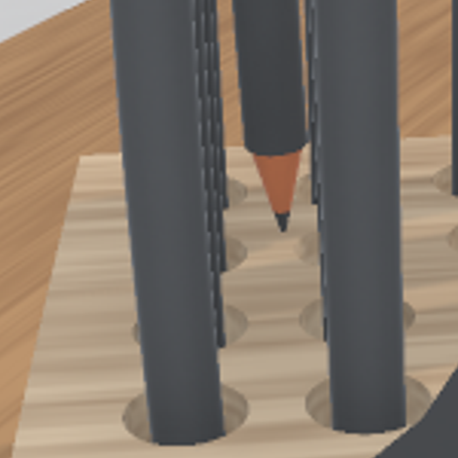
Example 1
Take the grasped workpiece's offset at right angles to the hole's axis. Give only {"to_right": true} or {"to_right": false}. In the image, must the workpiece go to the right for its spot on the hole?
{"to_right": true}
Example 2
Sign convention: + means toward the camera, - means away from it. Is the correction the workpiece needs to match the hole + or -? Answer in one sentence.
The correction is +.
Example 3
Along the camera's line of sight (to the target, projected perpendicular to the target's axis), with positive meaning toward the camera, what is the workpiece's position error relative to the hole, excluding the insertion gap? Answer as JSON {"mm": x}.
{"mm": -2}
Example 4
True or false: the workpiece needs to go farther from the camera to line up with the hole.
False
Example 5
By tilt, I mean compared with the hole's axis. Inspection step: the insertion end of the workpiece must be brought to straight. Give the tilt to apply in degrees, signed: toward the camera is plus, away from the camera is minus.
3°
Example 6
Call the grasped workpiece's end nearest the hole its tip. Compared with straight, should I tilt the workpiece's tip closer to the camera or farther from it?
Closer to the camera.
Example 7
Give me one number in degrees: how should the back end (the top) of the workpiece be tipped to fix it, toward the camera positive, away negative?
-3°
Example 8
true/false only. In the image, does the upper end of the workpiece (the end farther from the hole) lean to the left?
true
